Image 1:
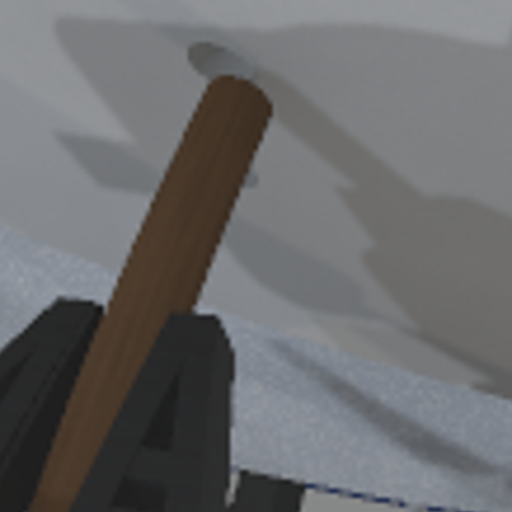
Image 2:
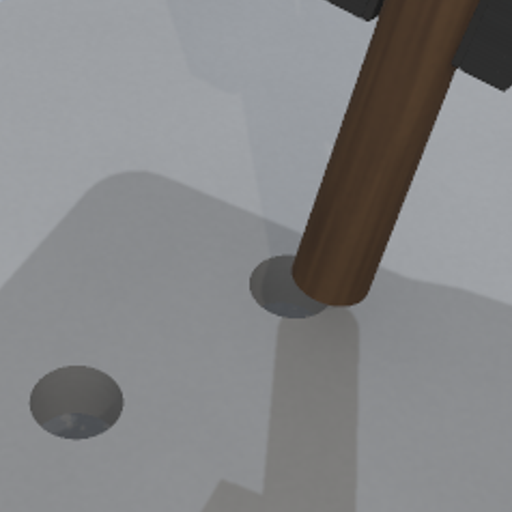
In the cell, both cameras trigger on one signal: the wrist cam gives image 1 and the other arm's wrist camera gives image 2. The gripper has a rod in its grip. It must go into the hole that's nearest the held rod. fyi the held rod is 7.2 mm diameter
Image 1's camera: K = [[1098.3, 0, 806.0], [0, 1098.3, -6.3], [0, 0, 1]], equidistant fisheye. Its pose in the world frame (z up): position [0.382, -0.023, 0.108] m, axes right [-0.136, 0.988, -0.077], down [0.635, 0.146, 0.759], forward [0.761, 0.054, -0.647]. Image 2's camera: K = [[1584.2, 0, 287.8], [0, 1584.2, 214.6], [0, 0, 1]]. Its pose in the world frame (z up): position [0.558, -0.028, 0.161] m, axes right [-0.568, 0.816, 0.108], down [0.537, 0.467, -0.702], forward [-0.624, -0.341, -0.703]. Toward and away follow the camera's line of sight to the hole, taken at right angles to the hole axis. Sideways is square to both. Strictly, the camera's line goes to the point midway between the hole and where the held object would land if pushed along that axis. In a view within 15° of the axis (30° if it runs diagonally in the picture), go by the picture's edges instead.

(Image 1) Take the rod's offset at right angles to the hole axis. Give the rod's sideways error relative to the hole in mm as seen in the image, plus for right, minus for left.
+3 mm
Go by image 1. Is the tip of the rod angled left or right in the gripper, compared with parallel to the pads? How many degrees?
Right, 1 deg
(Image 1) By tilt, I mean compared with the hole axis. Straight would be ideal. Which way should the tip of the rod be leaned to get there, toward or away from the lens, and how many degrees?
Toward the lens, 10°
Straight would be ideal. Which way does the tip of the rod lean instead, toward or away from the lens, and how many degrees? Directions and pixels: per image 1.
Away from the lens, 10°
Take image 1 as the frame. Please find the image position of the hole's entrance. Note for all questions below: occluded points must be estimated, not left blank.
(220, 66)
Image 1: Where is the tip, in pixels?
(239, 101)
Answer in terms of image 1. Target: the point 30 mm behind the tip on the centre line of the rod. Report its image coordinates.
(130, 361)
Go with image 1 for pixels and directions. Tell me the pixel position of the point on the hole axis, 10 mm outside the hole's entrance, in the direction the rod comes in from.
(184, 149)
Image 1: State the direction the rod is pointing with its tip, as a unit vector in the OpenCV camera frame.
[-0.01, -0.65, 0.76]
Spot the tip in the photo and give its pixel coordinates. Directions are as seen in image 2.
(330, 278)
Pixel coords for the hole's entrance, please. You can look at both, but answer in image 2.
(291, 286)
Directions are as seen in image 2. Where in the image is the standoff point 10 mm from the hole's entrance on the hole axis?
(304, 209)
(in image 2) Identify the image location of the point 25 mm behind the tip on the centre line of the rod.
(414, 50)
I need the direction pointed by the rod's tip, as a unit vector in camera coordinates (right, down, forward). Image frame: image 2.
[-0.25, 0.75, 0.61]
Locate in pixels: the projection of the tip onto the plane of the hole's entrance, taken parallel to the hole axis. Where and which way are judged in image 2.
(325, 305)
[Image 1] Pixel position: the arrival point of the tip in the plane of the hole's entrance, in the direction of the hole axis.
(251, 72)
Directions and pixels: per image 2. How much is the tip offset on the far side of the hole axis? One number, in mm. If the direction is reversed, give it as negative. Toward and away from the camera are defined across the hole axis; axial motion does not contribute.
-2
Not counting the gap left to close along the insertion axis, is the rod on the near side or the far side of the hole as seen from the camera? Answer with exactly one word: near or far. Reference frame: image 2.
near
